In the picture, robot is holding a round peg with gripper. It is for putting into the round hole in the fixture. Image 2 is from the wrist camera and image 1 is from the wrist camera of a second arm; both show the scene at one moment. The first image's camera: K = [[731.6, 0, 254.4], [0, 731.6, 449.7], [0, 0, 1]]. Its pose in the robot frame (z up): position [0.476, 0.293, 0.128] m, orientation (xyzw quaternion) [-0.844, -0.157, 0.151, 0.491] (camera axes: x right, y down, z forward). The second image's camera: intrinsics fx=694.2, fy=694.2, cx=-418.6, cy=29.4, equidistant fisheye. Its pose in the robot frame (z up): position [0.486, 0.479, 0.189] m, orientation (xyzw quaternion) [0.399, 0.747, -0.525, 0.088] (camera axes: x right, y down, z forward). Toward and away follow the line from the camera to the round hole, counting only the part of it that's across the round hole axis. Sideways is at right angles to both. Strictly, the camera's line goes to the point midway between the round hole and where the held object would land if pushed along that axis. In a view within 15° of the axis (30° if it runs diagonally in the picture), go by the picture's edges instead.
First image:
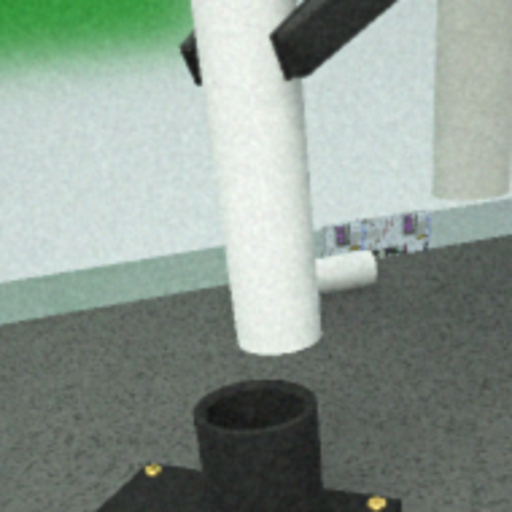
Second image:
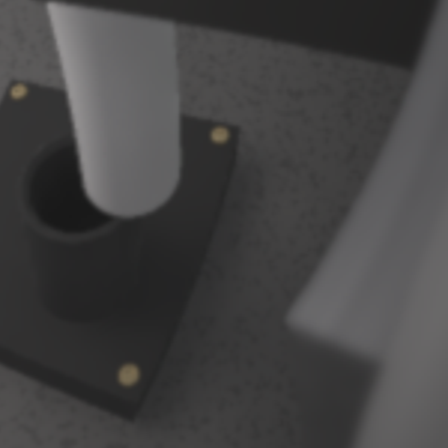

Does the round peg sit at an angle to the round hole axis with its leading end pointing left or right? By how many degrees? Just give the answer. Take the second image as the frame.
2.1° right

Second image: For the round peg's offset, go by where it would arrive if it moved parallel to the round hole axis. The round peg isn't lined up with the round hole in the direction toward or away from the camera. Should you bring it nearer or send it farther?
Farther

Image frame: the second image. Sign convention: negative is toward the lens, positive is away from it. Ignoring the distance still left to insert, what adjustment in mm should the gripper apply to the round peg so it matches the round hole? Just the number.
7.4

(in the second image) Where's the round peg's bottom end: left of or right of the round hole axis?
right

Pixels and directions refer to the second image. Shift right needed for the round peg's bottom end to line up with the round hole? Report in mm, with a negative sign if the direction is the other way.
-11.8
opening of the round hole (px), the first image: (254, 403)
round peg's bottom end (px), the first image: (279, 337)
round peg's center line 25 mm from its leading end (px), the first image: (268, 234)
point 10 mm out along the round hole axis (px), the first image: (250, 364)
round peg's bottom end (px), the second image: (132, 171)
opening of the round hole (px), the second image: (79, 182)
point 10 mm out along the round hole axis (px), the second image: (76, 154)
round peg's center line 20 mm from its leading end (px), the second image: (125, 104)
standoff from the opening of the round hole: 11.7 mm
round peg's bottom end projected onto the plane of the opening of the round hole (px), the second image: (132, 204)
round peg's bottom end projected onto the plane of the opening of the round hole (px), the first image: (283, 381)
